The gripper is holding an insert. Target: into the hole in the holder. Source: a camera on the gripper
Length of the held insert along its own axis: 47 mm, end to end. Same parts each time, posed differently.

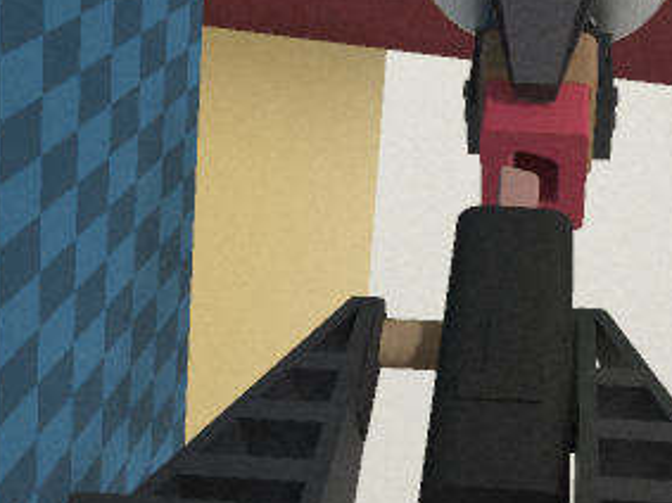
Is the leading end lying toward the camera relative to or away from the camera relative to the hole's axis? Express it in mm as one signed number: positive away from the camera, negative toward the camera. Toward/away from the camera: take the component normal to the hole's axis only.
-9.9
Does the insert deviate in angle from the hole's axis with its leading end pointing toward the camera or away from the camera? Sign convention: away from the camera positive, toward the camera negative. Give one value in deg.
0
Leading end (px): (519, 192)

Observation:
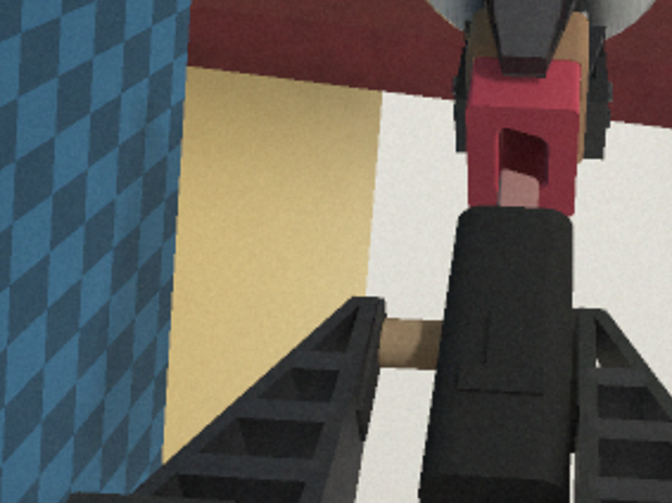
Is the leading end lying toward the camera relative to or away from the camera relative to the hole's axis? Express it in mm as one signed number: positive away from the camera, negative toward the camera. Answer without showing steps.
0.0
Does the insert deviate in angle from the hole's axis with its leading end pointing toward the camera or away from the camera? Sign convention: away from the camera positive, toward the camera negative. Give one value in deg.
0
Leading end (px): (519, 197)

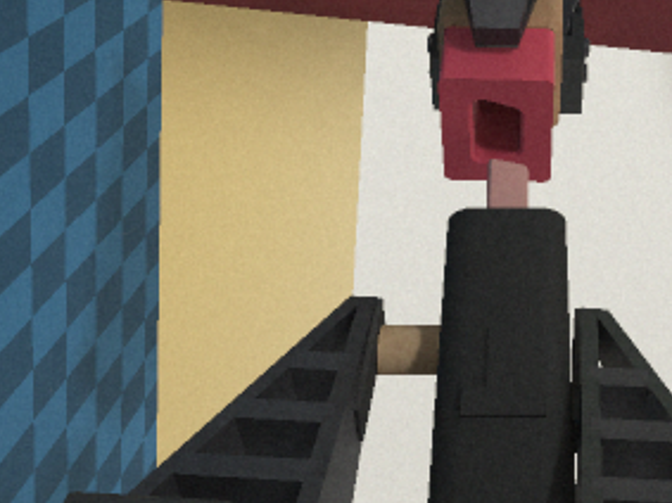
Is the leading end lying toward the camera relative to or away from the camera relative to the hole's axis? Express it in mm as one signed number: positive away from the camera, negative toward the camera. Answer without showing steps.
1.1
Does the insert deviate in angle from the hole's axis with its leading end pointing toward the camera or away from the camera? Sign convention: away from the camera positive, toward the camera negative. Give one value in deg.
-5
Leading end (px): (508, 181)

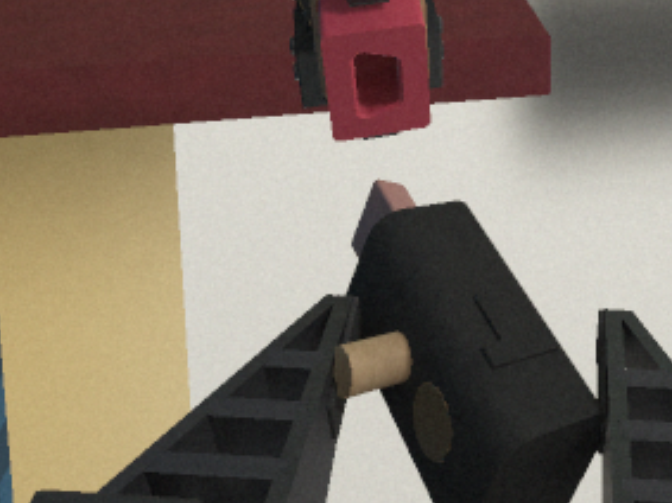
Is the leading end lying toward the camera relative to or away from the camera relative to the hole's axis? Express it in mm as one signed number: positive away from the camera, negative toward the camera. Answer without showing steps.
0.5
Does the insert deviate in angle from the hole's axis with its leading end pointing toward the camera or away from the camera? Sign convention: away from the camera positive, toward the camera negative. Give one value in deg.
-1
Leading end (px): (379, 209)

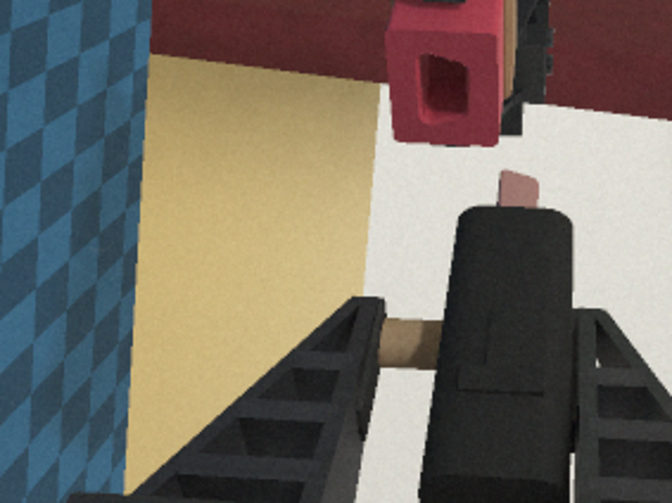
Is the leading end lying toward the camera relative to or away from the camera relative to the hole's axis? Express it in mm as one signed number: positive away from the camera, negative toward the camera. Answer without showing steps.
8.6
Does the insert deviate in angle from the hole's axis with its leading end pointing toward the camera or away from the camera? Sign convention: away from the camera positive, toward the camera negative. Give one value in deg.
0
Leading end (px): (519, 197)

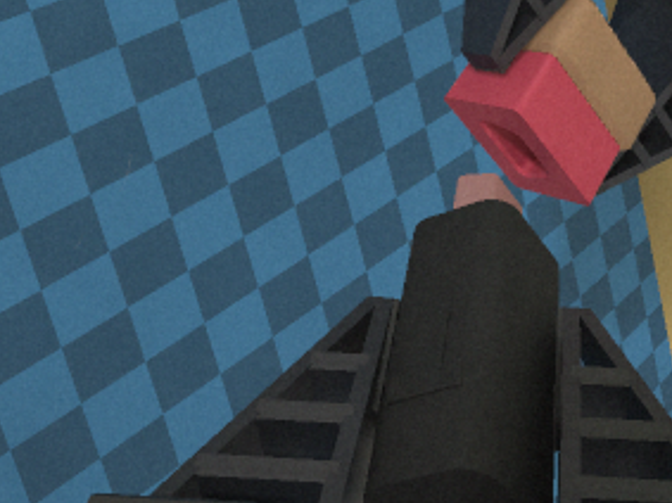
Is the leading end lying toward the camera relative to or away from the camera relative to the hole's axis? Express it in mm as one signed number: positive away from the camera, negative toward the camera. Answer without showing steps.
-2.8
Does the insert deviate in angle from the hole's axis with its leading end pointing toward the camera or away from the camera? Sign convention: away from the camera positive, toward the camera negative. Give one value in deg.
26
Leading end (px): (493, 196)

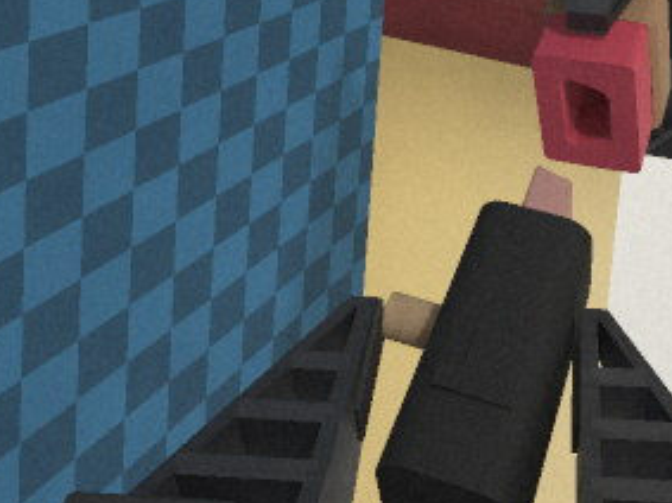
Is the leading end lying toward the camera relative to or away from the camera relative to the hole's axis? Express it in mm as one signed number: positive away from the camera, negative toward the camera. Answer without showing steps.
-1.6
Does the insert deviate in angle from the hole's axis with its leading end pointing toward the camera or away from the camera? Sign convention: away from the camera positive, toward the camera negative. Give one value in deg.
-3
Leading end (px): (554, 195)

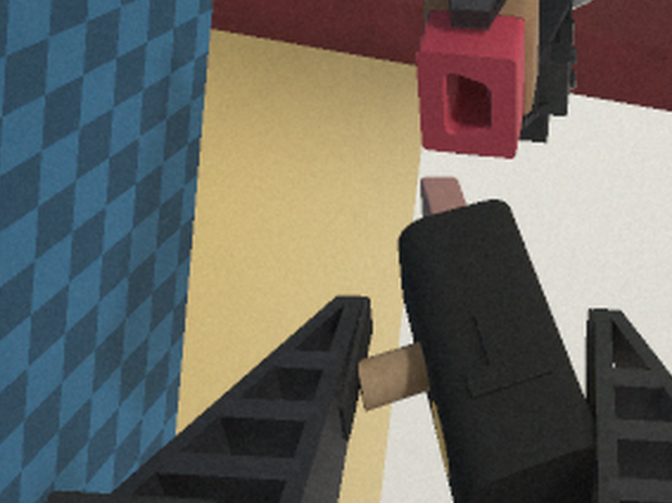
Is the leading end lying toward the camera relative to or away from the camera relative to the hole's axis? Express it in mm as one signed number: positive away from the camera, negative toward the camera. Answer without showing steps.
-5.0
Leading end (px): (439, 200)
